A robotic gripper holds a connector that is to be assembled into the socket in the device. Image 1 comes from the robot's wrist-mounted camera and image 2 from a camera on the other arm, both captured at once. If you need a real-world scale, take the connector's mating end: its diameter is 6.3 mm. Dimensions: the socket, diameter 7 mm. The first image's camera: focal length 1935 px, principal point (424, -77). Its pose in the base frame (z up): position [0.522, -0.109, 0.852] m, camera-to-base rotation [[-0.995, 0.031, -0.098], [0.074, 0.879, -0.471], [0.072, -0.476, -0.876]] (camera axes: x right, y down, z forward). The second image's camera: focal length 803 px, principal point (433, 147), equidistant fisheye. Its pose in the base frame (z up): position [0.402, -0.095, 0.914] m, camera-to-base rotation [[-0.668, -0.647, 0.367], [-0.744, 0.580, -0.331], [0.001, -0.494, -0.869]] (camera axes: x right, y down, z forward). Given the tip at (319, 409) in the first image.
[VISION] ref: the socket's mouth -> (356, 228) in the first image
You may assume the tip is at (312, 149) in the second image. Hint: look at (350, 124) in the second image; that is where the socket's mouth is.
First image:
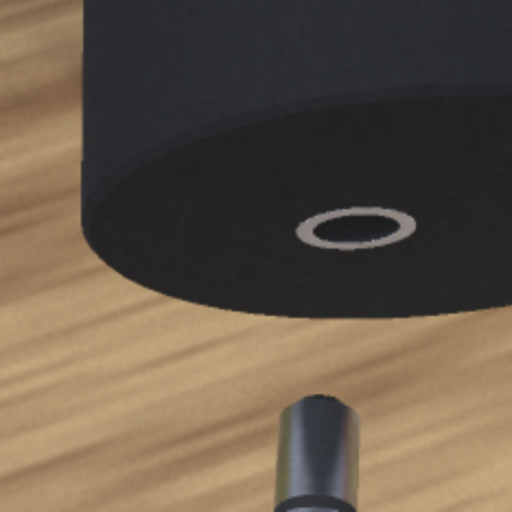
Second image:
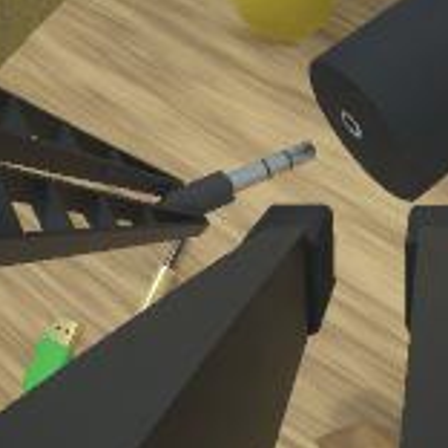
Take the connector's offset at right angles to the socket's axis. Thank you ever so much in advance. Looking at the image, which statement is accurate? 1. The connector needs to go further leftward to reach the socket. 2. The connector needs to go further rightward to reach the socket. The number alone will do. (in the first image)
2
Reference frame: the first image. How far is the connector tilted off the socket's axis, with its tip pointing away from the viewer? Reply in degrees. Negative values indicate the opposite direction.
17
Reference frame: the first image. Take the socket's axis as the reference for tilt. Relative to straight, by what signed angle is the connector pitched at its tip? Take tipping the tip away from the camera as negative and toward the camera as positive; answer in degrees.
-17°
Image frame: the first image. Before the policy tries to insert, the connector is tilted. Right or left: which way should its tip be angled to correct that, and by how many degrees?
Left, 4 degrees
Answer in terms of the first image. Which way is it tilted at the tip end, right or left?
right
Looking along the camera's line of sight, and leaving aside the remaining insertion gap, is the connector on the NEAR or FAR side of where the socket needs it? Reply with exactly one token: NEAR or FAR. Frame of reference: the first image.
FAR
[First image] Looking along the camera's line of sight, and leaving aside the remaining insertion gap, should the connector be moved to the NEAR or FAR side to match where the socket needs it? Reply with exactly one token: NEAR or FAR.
NEAR
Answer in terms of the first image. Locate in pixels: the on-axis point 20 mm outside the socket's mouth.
(371, 482)
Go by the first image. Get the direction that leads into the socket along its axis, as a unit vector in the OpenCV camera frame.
[-0.07, -0.88, 0.47]
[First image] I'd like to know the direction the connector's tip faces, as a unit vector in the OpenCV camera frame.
[0.00, -0.71, 0.70]
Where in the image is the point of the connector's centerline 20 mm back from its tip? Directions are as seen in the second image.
(255, 173)
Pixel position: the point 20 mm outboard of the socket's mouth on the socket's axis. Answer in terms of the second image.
(299, 162)
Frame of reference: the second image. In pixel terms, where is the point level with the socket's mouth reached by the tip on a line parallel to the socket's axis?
(345, 124)
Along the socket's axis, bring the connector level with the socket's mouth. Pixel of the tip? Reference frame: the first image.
(312, 249)
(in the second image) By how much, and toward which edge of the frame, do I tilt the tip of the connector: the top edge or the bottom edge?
12° toward the top edge
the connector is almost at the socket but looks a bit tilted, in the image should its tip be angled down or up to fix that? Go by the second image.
its tip should be angled up.
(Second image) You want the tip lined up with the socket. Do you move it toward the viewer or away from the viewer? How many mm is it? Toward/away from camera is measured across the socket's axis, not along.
5.6 mm toward
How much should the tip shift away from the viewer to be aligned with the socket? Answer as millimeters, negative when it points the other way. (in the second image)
-5.6
